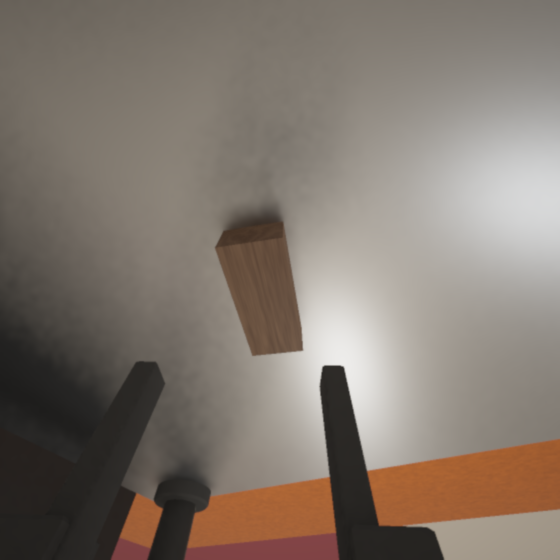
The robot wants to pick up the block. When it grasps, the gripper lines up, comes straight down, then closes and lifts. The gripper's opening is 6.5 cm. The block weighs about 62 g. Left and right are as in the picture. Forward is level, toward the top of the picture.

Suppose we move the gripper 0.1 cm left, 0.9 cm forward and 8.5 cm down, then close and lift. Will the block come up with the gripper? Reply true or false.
true

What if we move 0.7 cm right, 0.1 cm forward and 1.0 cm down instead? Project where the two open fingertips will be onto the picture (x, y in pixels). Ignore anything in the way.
[187, 350] and [334, 353]

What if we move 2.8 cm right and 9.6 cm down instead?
[254, 258] and [344, 259]
